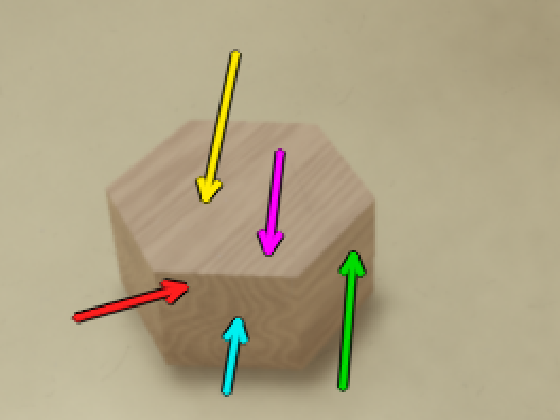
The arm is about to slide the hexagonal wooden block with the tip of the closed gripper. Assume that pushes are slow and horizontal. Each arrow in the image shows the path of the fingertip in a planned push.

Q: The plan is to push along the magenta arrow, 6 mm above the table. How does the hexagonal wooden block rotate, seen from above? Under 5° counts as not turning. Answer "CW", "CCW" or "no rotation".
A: CW
